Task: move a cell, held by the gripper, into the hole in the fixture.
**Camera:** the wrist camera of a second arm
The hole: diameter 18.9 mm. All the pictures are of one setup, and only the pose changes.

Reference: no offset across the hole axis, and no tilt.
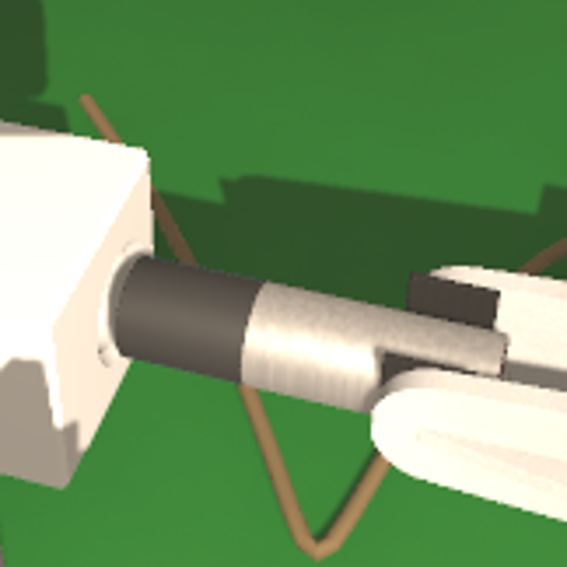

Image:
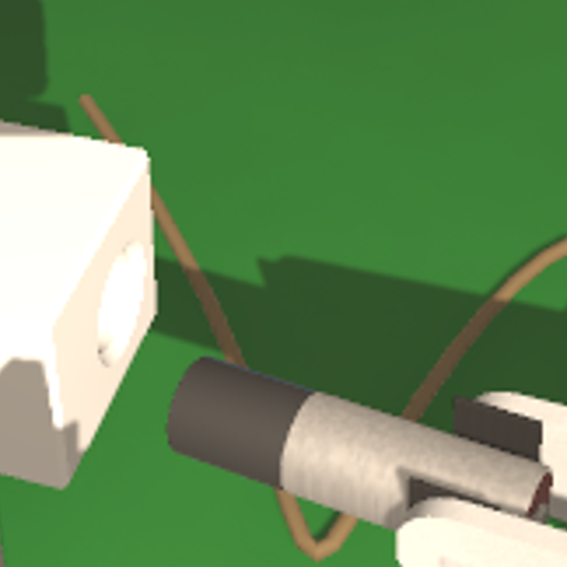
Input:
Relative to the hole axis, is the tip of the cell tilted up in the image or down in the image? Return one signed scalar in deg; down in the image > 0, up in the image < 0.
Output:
-5

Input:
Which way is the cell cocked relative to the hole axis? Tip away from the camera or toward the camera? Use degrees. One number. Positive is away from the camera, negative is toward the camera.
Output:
11

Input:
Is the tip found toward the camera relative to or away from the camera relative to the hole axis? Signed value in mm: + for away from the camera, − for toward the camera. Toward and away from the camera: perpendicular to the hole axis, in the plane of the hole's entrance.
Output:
11.6

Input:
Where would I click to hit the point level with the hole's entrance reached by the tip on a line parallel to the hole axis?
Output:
(120, 386)

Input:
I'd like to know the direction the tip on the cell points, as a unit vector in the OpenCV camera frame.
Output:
[-0.89, -0.25, 0.39]

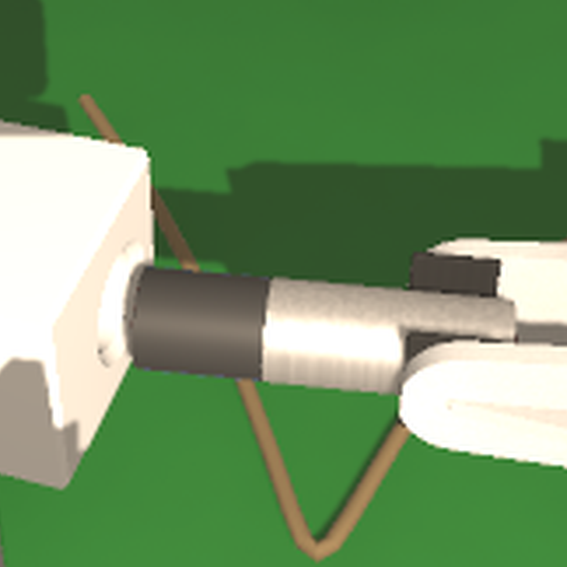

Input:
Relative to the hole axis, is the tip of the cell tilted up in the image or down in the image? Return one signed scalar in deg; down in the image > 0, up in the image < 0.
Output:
7

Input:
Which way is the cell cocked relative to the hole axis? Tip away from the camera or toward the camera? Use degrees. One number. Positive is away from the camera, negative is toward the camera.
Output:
-7

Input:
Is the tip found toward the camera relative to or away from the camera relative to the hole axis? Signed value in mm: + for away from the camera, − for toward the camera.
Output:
1.8

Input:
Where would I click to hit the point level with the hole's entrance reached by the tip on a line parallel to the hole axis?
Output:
(122, 313)

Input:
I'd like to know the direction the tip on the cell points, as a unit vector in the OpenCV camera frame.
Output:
[-0.99, -0.09, 0.07]

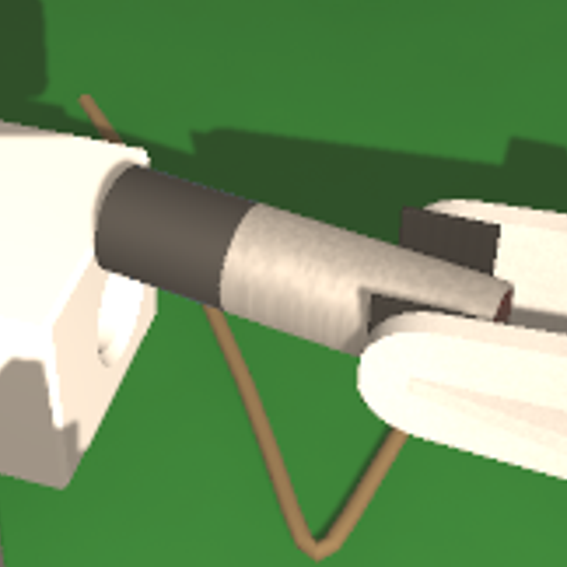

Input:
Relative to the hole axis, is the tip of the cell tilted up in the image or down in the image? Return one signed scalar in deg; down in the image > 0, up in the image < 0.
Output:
-6

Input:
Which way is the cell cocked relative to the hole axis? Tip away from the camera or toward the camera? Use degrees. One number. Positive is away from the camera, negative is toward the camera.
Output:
6

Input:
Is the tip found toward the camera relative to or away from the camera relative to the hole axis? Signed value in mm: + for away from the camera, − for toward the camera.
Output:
-15.9

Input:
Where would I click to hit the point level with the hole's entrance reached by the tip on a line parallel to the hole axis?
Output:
(112, 215)

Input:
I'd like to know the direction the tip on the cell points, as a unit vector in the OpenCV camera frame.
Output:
[-0.91, -0.29, 0.30]
